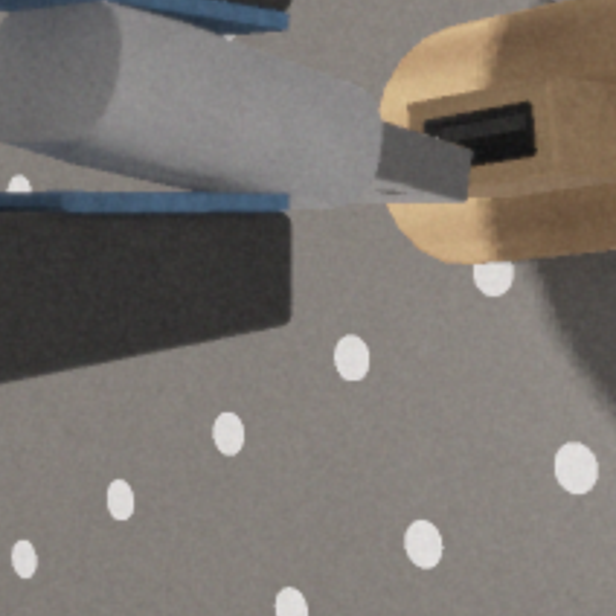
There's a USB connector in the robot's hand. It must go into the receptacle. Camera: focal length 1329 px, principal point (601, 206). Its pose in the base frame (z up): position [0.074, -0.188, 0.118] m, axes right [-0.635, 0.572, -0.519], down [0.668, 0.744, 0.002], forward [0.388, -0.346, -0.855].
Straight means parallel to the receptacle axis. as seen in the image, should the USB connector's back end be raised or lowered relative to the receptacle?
it should be lowered.

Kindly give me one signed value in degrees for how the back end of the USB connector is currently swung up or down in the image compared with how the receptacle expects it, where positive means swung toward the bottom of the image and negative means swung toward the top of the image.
-10°

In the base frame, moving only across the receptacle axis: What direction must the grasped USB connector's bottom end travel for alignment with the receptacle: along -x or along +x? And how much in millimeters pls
-x, 1 mm

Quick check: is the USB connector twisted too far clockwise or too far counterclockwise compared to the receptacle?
clockwise

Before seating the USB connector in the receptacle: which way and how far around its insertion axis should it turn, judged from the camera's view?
counterclockwise 6°

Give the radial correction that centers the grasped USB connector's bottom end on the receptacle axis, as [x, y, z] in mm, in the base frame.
[-1.4, -3.8, 0.0]

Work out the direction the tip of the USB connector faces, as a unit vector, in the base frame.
[0.11, 0.12, -0.99]

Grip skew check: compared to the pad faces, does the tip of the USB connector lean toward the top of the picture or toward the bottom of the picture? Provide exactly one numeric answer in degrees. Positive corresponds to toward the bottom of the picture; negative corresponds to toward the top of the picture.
9

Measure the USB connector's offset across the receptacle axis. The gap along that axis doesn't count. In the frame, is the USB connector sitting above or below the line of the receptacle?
Below

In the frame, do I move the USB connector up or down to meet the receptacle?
up

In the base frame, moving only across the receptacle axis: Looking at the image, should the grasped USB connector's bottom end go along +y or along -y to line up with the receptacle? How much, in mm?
-y, 4 mm

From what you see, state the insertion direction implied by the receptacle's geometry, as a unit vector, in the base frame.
[0.00, 0.00, -1.00]

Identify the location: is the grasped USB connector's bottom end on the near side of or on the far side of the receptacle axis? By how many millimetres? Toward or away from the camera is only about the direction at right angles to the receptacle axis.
Near side, 2 mm

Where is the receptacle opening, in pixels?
(478, 138)

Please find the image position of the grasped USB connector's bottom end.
(413, 177)

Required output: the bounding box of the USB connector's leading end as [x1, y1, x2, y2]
[355, 149, 474, 204]

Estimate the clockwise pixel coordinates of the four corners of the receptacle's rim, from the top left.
(421, 120), (532, 99), (537, 156), (426, 174)

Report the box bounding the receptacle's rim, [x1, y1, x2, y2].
[421, 99, 537, 174]

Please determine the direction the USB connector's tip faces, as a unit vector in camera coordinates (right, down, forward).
[0.51, 0.16, 0.84]

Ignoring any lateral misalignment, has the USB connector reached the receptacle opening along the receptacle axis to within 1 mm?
No

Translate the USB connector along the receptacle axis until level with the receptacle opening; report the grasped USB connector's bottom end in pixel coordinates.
(491, 179)
